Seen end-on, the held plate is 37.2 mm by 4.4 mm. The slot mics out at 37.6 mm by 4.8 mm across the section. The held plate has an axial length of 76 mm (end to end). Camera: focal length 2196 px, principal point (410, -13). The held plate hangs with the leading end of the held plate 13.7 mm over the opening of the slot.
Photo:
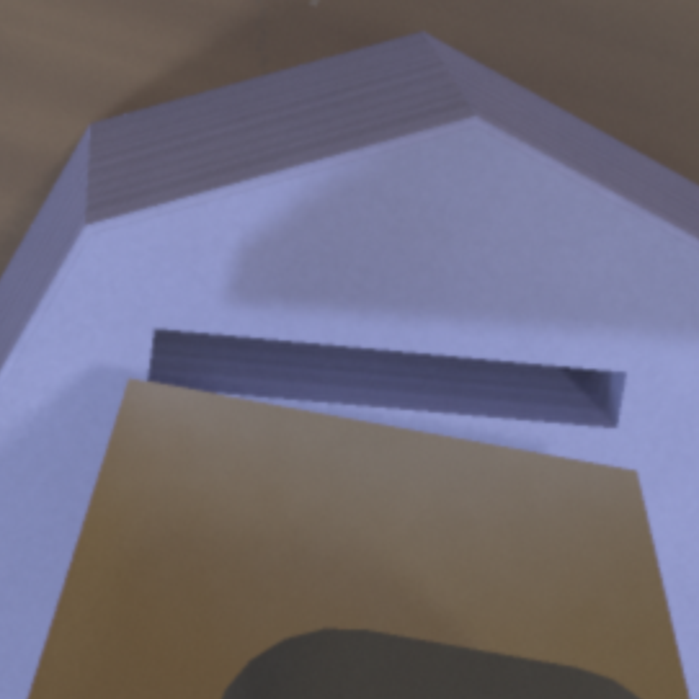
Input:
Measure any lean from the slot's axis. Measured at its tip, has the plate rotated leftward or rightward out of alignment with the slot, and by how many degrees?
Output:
Rightward, 7.5°
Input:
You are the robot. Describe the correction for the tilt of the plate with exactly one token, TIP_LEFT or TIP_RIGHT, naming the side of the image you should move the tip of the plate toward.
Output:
TIP_LEFT
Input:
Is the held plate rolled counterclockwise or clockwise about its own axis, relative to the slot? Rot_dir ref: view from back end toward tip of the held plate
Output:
clockwise
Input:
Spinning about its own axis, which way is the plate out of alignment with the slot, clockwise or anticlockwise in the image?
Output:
It's out clockwise.
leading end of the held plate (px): (378, 451)
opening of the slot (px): (390, 379)
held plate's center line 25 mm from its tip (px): (372, 625)
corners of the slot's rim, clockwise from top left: (154, 328), (627, 372), (617, 428), (146, 387)
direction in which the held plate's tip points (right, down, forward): [0.00, -0.22, 0.98]
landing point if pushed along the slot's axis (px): (358, 381)
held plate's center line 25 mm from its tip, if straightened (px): (425, 614)
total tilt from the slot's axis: 7.5°
